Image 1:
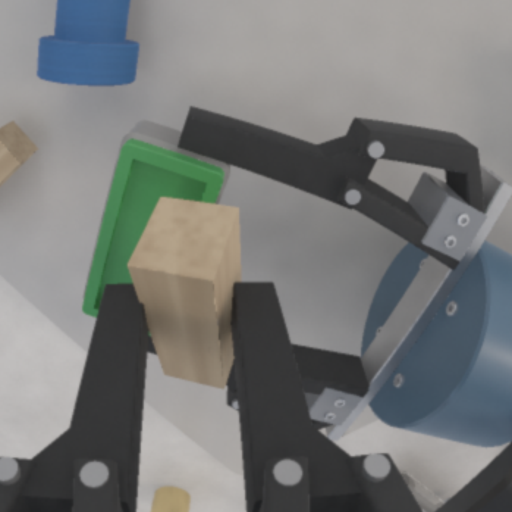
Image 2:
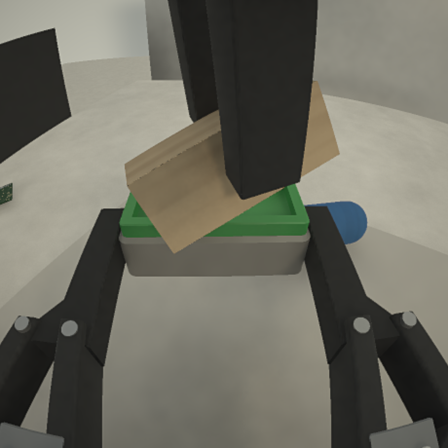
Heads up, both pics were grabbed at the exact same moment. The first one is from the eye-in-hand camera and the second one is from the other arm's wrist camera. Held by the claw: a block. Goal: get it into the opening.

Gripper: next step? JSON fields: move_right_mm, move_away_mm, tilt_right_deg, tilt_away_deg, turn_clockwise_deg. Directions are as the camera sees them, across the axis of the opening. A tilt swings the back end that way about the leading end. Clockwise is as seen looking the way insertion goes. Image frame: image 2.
{"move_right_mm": -9.9, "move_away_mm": 17.1, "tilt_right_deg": 25, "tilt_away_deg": -3, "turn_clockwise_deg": 20}
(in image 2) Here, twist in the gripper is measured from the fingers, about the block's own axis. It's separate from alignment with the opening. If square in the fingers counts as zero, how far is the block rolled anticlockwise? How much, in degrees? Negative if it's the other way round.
+6
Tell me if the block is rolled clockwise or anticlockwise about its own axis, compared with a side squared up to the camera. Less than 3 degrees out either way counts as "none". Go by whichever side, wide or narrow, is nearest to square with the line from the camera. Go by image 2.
Anticlockwise
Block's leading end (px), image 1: (207, 271)
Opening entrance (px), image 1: (144, 251)
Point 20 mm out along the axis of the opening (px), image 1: (130, 287)
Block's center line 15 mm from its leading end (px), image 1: (190, 319)
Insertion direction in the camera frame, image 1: [0.14, -0.57, 0.81]
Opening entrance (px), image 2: (214, 196)
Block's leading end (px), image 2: (247, 188)
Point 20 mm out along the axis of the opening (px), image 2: (213, 142)
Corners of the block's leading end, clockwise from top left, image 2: (162, 222), (303, 139), (339, 154), (174, 254)
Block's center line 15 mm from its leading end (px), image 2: (224, 139)
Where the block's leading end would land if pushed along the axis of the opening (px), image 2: (245, 230)
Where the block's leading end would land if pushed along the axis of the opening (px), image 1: (211, 245)
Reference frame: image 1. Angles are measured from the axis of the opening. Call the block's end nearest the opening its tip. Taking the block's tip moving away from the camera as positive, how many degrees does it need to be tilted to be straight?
24°
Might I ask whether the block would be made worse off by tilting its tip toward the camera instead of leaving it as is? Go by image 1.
Yes
